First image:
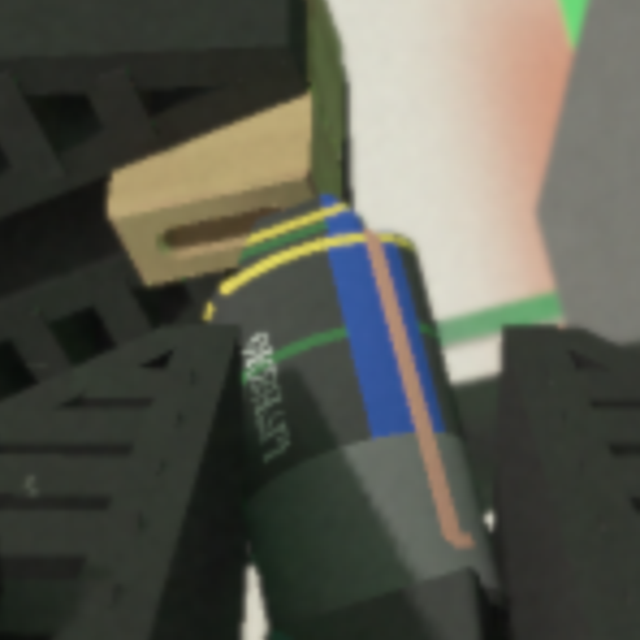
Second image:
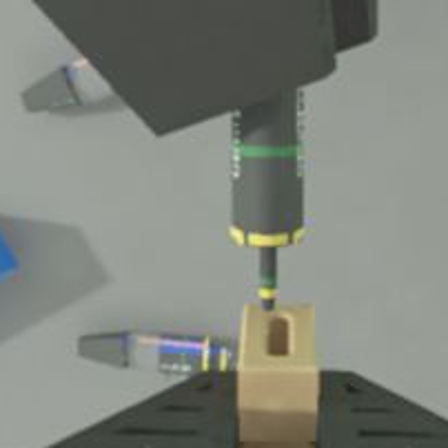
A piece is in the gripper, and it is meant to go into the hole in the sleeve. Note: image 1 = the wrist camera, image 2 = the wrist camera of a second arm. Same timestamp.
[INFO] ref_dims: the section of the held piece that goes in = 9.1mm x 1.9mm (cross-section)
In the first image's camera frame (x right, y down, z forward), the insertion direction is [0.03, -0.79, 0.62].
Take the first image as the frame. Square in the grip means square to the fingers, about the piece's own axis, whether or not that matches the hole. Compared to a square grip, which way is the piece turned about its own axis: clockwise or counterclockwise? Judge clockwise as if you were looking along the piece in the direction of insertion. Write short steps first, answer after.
Across its tip, its midline runs from (255,226) to (334,198)
Square in the fingers, that would run from (252,217) to (336,207)
So it's rolled about 17° counterclockwise
So: counterclockwise

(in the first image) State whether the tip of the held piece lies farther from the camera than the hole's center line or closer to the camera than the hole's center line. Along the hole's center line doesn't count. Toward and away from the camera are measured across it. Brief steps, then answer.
The first image: tip at (294,212), hole at (224,232)
The second image: tip at (268,304), hole at (278,333)
Let g be the gap along the axis, d the offset away from the first image's camera, and s the offset to the right in the first image
s ≈ 4.8 mm
In the first image it looks -1.8 mm out along the axis: 0.7 g + 0.71 d - 0.02 s = -1.8
In the second image it looks 3.1 mm out along the axis: 0.9 g - 0.16 d + 0.41 s = 3.1
Solving: g = 0.7 mm, d = -3.1 mm
So: closer

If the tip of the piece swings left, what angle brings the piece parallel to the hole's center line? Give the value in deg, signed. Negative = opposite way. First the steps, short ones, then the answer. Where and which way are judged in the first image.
Tip at (294,212)
30 mm back along its center line: (369,544)
If it were straight, that would be at (279,567)
The difference has a component of 87.1 px right
At about 17.07 px/mm, that's 87.1 / 17.07 = 5.1 mm
Its back end leans asin(5.1 / 30) = 10° that way, so its tip points left
So: -10

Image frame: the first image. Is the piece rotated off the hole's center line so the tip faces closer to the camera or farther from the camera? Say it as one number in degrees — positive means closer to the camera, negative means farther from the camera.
-4

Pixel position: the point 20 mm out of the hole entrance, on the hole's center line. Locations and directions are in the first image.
(207,452)

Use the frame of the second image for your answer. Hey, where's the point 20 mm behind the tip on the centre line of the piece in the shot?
(267,107)

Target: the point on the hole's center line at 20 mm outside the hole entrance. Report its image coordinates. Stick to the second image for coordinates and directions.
(280,135)

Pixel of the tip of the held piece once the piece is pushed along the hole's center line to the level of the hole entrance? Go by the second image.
(268,310)

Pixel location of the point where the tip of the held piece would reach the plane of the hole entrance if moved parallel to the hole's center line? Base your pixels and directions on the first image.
(295,205)

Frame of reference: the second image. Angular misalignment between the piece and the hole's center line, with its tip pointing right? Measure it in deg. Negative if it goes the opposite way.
0
